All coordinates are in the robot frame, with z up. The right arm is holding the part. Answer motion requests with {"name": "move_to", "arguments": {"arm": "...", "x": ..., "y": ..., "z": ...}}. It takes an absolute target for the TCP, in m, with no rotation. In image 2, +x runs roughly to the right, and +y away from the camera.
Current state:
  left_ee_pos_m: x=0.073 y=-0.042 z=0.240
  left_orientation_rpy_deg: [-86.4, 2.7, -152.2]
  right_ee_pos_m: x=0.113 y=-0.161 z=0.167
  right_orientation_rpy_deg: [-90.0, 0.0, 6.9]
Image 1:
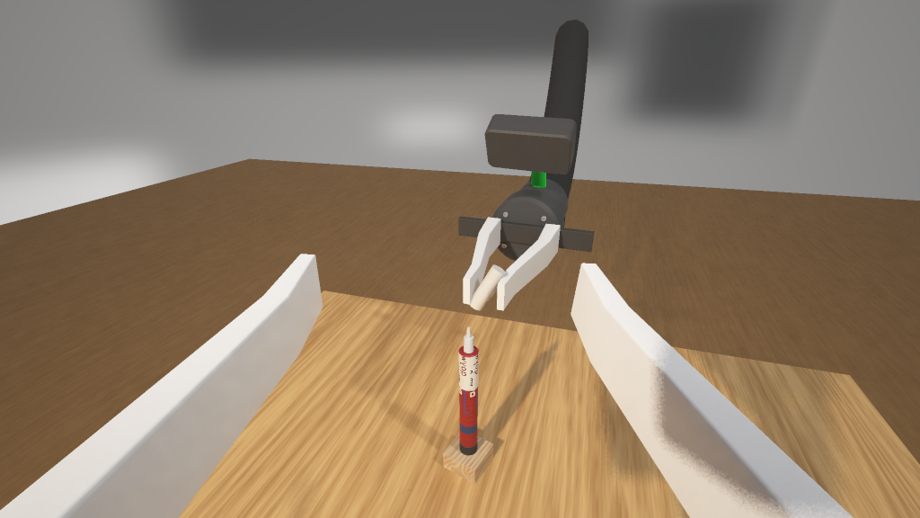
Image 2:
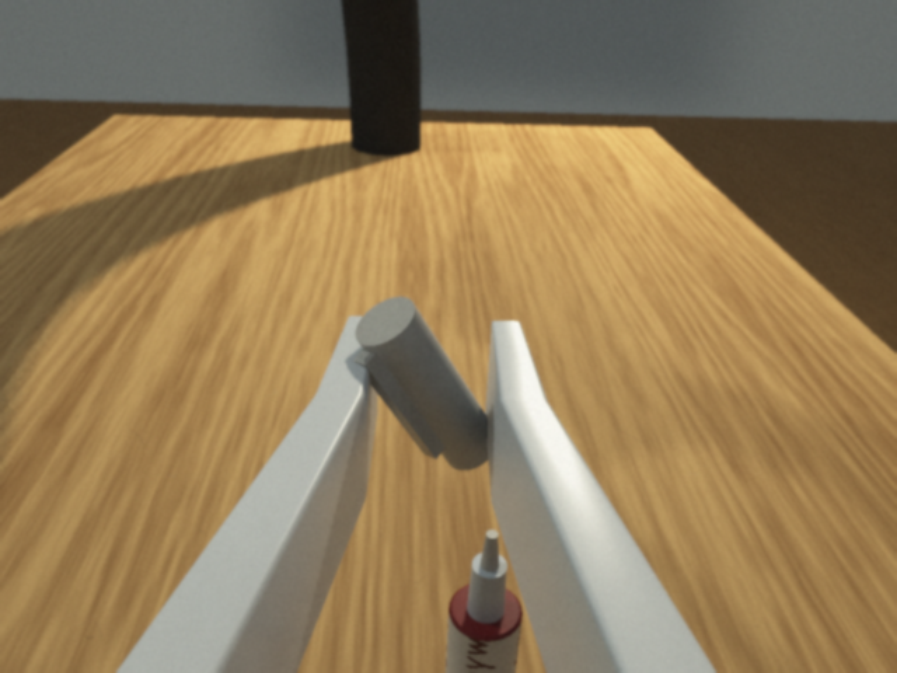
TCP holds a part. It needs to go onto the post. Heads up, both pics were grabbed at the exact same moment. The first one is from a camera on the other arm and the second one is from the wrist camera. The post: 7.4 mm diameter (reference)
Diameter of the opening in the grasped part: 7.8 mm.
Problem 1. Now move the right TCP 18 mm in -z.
{"name": "move_to", "arguments": {"arm": "right", "x": 0.113, "y": -0.161, "z": 0.149}}
